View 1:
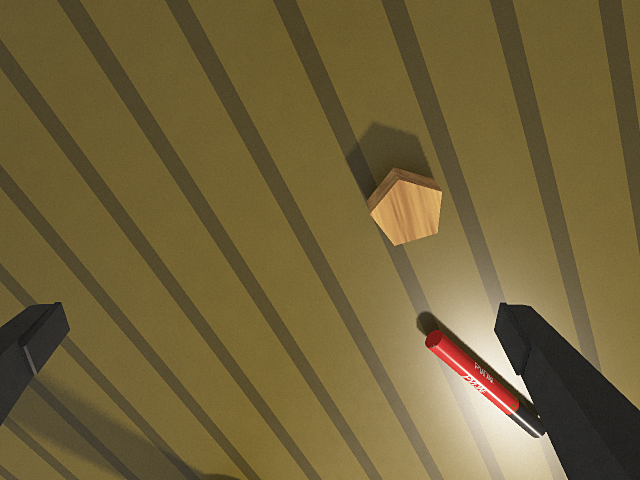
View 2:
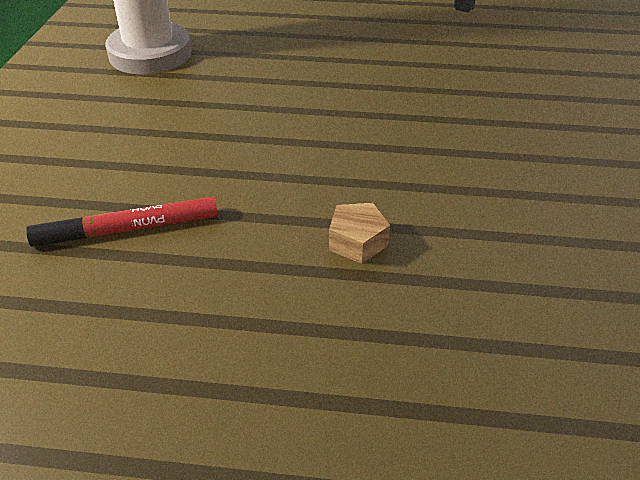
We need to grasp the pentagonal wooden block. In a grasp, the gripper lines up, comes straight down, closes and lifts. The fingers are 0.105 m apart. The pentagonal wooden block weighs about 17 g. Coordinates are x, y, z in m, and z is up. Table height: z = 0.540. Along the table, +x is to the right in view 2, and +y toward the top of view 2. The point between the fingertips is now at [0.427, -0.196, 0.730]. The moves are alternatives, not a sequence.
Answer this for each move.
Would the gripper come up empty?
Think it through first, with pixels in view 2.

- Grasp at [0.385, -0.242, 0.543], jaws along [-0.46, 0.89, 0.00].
Open fingertips: [368, 214] and [447, 304]
Their height above the table: 0.003 m
Way in: clear.
The fingers overlap it by 0.019 m from their tips.
They only catch its edge, so the first finger pushes it aside.
Answer: Yes

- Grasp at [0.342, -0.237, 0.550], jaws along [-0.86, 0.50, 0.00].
Open fingertips: [287, 220] and [413, 270]
Their height above the table: 0.010 m
Way in: clear.
The fingers overlap it by 0.011 m from their tips.
Width at the pads: 0.032 m
Once gripped, the pads press on it about 20° from head-on.
Weight: about 17 g
Center of mass: [357, 231], 0.017 m horizontally from the middle of where it's gripped
The pads can hold that.
Answer: No

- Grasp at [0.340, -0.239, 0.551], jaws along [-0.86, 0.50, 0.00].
Open fingertips: [285, 221] and [411, 272]
Their height above the table: 0.011 m
Way in: clear.
The fingers overlap it by 0.011 m from their tips.
Width at the pads: 0.030 m
Once gripped, the pads press on it about 20° from head-on.
Weight: about 17 g
Center of mass: [357, 231], 0.018 m horizontally from the middle of where it's gripped
The pads can hold that.
Answer: No

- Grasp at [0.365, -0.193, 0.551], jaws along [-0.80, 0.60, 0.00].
Open fingertips: [321, 179] and [434, 231]
Their height above the table: 0.011 m
Way in: clear.
Between the pads: nothing. They close 0.005 m to the side of it.
Answer: Yes

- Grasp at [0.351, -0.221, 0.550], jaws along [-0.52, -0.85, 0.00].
Open fingertips: [322, 273] and [390, 191]
Their height above the table: 0.010 m
Way in: clear.
The fingers overlap it by 0.011 m from their tips.
Width at the pads: 0.042 m
Once gripped, the pads press on it head-on.
Weight: about 17 g
Center of mass: [357, 231], 0.002 m horizontally from the middle of where it's gripped
The pads can hold that.
Answer: No
